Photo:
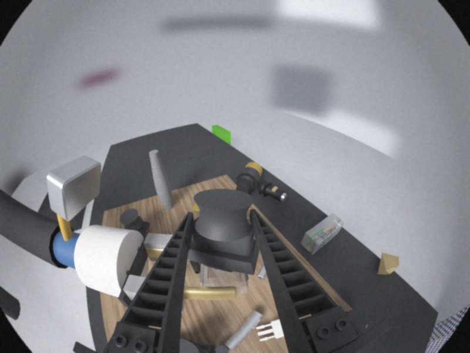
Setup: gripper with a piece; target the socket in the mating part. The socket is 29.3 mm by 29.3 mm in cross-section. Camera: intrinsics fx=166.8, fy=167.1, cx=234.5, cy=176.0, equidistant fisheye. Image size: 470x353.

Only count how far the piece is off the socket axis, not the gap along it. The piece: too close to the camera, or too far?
Too close

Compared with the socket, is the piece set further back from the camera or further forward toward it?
Further forward

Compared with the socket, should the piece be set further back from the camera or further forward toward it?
Further back

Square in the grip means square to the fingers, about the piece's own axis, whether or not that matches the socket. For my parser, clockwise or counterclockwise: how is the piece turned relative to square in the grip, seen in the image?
clockwise

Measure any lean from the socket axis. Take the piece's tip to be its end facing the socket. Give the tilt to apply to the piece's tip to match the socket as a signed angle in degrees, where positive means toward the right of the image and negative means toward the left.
+4°

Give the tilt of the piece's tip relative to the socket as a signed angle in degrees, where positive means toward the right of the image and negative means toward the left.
-4°

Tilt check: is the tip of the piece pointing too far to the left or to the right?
left

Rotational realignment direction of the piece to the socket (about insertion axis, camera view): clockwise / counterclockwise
counterclockwise

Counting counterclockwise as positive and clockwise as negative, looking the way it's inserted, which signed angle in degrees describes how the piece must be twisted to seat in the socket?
20°

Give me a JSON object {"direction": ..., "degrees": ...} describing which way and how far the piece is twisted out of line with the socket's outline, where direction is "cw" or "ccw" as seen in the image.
{"direction": "cw", "degrees": 20}

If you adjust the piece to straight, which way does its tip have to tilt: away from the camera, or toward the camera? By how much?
Away from the camera, 7 degrees

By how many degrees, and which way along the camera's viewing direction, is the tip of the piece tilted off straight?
7° toward the camera
